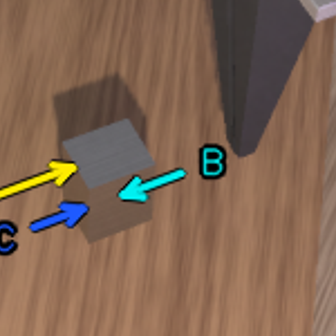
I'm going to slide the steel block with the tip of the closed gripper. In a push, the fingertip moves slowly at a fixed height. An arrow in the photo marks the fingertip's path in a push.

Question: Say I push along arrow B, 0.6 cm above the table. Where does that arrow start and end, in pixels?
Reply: From [181, 173] to [123, 195]

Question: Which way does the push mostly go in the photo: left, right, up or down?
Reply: left

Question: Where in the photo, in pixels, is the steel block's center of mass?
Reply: [108, 181]

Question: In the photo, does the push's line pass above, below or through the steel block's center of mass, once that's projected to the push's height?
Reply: Through it

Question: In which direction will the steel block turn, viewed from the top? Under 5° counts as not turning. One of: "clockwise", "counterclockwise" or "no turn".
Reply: no turn
